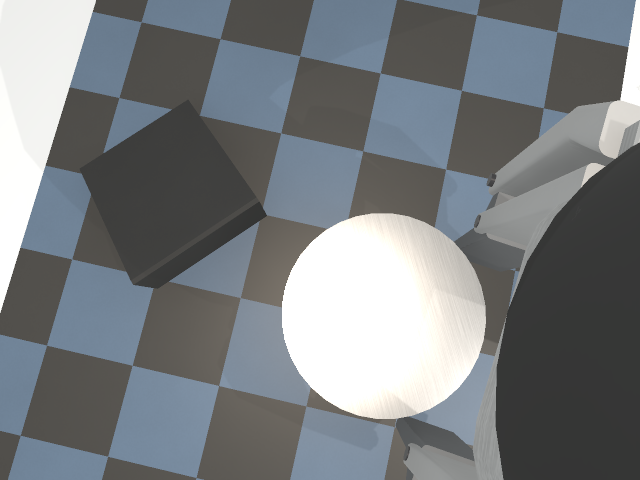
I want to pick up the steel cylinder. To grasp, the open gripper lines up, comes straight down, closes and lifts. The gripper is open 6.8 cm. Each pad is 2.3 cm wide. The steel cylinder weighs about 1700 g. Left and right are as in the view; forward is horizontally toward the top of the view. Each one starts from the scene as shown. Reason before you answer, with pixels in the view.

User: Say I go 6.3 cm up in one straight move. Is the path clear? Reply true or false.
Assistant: Path of the gripper's tip: (451, 341) to (504, 352)
Height above the table: 1.7 cm to 8.1 cm
Nothing is in the way.
Answer: true

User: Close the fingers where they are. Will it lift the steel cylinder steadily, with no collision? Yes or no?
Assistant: Open fingertips: (426, 422) and (474, 263)
Their height above the table: 1.7 cm
Way in: clear.
The fingers overlap it by 4.1 cm from their tips.
They meet a corner or a slope.
That's too steep for friction to hold.
Answer: No
